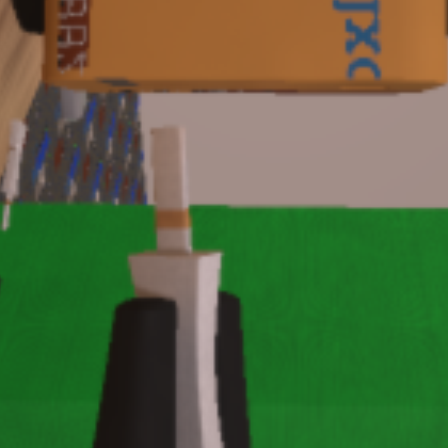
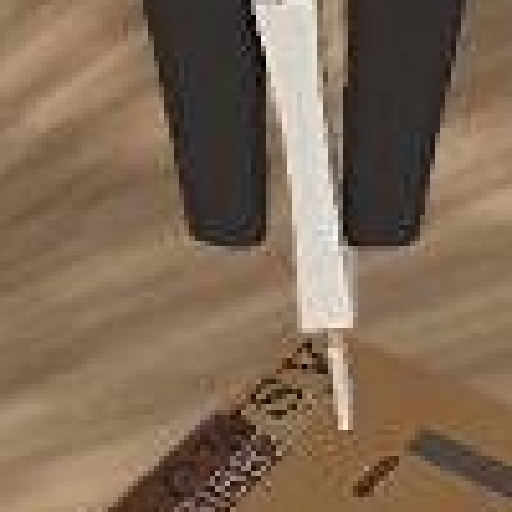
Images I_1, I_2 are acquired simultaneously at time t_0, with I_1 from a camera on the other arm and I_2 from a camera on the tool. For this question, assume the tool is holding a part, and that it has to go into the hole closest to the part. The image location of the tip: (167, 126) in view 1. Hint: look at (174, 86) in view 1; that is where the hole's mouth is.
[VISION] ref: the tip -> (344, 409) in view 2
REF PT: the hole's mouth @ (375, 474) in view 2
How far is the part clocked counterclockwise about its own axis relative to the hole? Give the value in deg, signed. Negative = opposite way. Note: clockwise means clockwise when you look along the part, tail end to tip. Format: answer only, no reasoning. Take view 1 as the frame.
34.8

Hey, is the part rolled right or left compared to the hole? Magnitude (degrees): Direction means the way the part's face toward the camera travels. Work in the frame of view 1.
Left, 34.8°

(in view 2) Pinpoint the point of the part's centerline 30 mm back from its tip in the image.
(304, 100)

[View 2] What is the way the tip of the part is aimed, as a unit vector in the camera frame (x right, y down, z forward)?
[0.09, 0.82, 0.56]

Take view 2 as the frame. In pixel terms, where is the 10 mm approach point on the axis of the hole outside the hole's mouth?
(371, 378)

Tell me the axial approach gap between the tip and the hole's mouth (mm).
4.3 mm

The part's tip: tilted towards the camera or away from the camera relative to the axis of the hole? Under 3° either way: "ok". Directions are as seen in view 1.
ok

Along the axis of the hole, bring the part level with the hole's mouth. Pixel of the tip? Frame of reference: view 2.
(346, 449)

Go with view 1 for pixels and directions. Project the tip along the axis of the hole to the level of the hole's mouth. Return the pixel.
(168, 88)

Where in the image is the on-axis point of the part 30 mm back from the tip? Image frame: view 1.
(182, 413)

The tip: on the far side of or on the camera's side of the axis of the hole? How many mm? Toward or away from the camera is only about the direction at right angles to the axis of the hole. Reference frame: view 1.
Far side, 3.6 mm

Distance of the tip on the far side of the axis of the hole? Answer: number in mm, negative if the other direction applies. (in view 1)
3.6

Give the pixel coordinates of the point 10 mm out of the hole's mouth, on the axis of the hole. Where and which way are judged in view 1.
(171, 181)

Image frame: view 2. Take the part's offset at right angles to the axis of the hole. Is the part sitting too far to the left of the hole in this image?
Yes

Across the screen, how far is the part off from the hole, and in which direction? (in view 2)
2.2 mm to the left
